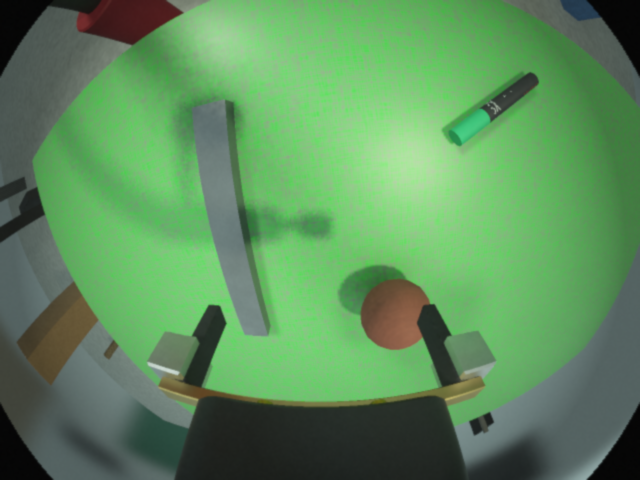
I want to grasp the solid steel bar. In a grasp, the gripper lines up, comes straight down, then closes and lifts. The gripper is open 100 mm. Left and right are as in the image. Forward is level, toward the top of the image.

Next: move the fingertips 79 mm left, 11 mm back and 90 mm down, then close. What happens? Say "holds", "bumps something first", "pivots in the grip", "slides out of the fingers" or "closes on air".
holds

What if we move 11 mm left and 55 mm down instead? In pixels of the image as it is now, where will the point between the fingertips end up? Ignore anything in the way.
(304, 260)

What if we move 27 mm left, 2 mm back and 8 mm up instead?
(263, 331)

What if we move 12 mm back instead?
(321, 334)

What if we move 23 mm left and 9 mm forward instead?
(272, 304)

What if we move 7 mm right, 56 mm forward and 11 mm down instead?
(340, 196)

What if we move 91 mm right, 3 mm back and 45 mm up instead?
(515, 367)

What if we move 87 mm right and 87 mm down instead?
(421, 239)
